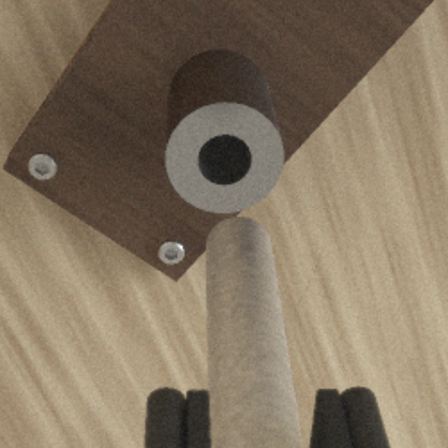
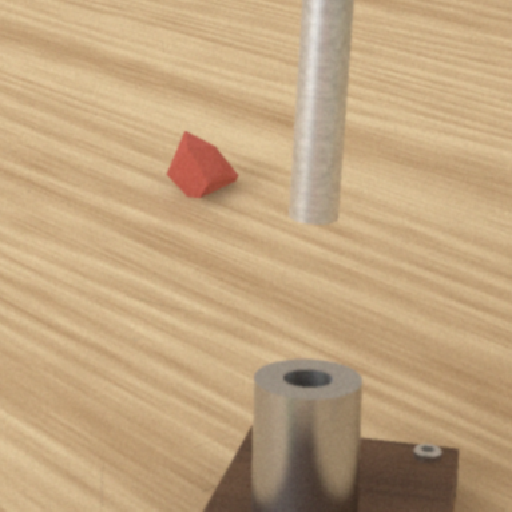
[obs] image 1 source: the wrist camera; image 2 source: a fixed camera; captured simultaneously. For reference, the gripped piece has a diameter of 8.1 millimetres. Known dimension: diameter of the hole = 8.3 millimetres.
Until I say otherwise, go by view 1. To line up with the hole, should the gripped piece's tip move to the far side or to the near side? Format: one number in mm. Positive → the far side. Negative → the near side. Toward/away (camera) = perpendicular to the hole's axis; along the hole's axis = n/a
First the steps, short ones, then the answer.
View 1: tip at [238, 246], hole at [224, 160]
View 2: tip at [313, 217], hole at [308, 378]
Let g be the gap along the axis, d the offset away from view 1's camera, and s the offset to the right in view 1
s ≈ 0.6 mm
In view 1 it looks 10.6 mm out along the axis: 0.42 g + 0.91 d - 0.01 s = 10.6
In view 2 it looks 25.8 mm out along the axis: 0.93 g + 0.3 d - 0.21 s = 25.8
Solving: g = 28.3 mm, d = -1.4 mm
=> 1.4
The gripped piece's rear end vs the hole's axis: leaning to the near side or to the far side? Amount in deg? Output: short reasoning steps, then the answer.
If it were straight, the gripped piece would be seen about 31° from end-on
It's seen about 28° from end-on
Its rear end leans 31 - 28 = 3° to the near side, so its tip points to the far side
=> 3° to the near side
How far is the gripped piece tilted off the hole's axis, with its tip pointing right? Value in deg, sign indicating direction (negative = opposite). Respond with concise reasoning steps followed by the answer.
Tip at [238, 246]
30 mm back along its center line: [250, 395]
If it were straight, that would be at [256, 407]
The difference has a component of 4.1 px left
At about 10.62 px/mm, that's 4.1 / 10.62 = 0.4 mm
Its rear end leans asin(0.4 / 30) = 1° that way, so its tip points right
=> 1
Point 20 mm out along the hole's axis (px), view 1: [231, 223]
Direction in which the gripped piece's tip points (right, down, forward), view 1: [0.00, -0.56, 0.83]
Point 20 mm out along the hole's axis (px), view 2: [311, 263]
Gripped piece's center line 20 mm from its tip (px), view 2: [321, 96]
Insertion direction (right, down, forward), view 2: [-0.02, 0.98, 0.18]
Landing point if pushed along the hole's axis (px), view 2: [309, 381]
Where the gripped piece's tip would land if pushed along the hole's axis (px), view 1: [228, 152]
